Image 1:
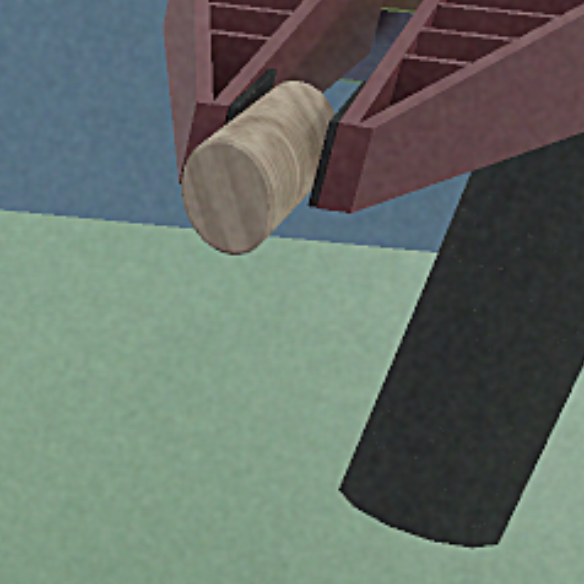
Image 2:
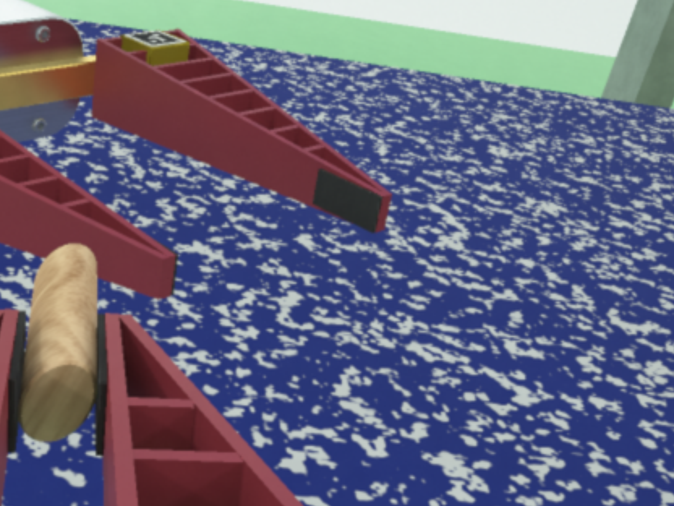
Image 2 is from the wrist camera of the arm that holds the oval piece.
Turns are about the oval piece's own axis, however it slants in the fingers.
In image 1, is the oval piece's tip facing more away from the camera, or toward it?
toward
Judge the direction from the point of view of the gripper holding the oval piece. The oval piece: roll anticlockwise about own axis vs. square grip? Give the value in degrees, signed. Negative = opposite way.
-27
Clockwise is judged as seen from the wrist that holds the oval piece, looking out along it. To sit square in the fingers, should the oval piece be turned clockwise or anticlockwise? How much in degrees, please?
anticlockwise, 27 degrees
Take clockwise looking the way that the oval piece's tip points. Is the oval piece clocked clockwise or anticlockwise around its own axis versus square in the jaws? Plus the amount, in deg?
clockwise, 27 degrees
